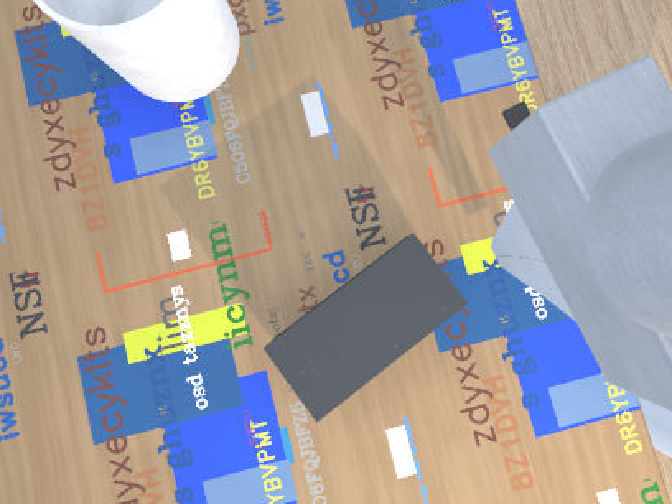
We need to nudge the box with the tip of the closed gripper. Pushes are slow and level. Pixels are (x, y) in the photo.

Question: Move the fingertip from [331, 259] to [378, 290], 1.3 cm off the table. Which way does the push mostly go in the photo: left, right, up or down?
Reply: right

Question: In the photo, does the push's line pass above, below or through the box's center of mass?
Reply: Above it

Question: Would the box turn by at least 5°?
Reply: Yes.
